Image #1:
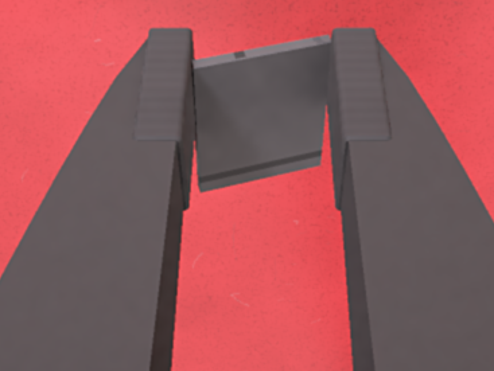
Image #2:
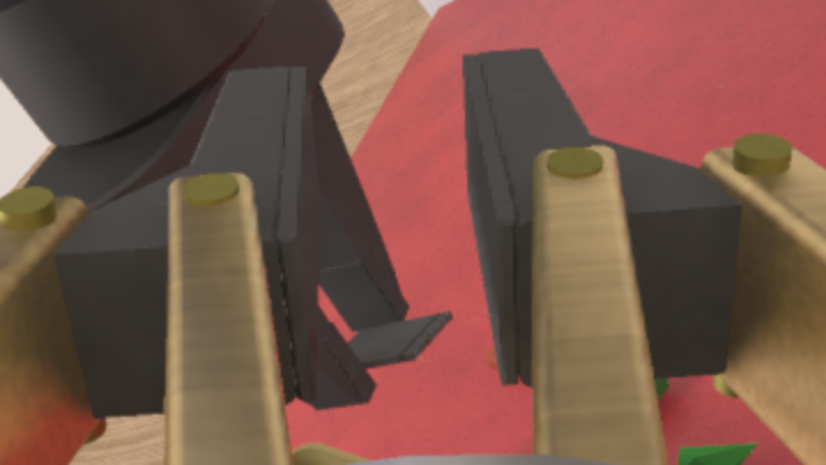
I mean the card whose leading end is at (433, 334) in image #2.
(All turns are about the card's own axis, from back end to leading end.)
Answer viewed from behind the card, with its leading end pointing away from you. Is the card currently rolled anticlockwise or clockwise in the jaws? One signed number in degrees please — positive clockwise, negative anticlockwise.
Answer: -17
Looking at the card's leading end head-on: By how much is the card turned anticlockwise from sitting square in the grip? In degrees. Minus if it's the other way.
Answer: -17
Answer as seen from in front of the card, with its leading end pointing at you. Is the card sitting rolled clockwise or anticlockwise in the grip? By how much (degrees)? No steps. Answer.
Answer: 17° clockwise
